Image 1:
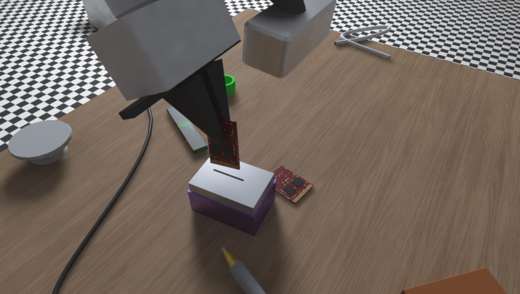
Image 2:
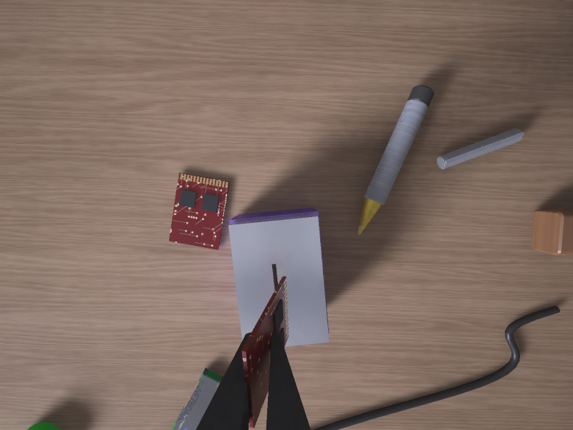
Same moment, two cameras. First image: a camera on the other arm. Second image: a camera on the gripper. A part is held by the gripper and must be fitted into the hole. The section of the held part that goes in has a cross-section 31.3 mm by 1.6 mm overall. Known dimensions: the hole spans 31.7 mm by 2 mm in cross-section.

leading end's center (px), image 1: (224, 166)
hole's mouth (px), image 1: (228, 175)
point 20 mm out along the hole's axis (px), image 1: (227, 159)
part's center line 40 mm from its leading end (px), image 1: (220, 123)
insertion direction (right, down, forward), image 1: [-0.01, 0.72, 0.70]
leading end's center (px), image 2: (286, 306)
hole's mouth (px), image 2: (277, 294)
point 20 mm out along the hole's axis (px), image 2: (275, 311)
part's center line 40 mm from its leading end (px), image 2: (252, 382)
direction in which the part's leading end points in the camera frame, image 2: [0.27, -0.31, 0.91]
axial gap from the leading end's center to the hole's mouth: 16.3 mm
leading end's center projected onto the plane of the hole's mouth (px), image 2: (286, 293)
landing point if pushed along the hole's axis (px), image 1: (226, 178)

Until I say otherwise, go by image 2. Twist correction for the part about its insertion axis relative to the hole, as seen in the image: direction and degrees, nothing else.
counterclockwise 5°

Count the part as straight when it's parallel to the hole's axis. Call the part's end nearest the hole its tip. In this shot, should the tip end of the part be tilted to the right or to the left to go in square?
It should be tilted to the left.

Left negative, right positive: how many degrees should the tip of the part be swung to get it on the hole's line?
-15°

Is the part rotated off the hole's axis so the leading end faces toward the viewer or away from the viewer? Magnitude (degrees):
toward, 14°

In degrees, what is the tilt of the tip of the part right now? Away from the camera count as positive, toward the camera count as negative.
-14°

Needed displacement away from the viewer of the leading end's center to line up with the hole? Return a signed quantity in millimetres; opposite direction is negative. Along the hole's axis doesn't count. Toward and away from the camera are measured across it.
+0.8

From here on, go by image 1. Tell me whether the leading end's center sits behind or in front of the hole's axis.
in front

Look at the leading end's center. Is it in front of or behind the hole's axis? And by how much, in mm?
in front, 3.9 mm
